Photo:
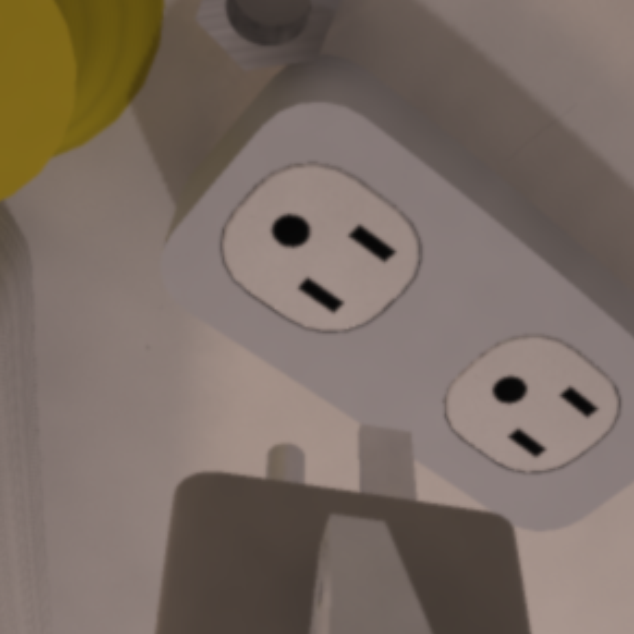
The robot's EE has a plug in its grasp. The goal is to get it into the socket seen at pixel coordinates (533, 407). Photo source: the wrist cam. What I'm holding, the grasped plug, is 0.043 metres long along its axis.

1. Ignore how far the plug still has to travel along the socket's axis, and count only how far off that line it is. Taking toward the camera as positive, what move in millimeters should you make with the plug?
-31 mm

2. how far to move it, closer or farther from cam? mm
farther, 31 mm

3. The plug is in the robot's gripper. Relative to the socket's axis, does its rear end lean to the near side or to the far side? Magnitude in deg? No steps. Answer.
far side, 2°

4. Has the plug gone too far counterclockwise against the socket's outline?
Yes
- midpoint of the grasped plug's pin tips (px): (332, 461)
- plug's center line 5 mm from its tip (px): (332, 489)
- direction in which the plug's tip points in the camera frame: [0.00, -0.74, 0.67]
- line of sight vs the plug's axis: 43°
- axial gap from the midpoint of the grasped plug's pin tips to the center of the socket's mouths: 45 mm
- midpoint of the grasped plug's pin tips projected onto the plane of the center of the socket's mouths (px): (341, 271)
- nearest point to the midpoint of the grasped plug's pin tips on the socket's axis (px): (565, 605)
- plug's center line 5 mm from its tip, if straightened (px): (331, 488)
